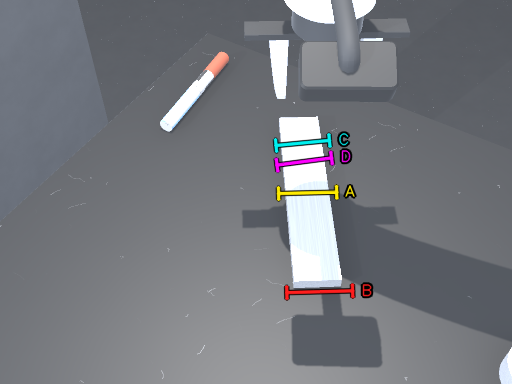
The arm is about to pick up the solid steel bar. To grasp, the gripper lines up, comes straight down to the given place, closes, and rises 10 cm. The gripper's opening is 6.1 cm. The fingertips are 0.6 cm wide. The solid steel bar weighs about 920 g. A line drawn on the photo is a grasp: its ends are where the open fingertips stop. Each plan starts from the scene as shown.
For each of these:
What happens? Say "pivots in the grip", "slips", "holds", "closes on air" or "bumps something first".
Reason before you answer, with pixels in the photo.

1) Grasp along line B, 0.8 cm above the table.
Open fingertips: (286, 292) and (352, 290)
Way in: clear.
Between the pads: nothing. They close 0.6 cm to the side of it.
Answer: closes on air

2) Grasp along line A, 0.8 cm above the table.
Open fingertips: (278, 193) and (336, 192)
Way in: clear.
The fingers overlap it by 0.5 cm from their tips.
Width at the pads: 4.3 cm
Once gripped, the pads press on it head-on.
Weight: about 920 g
Center of mass: (306, 193), 0.2 cm horizontally from the middle of where it's gripped
The pads can hold that.
Answer: holds
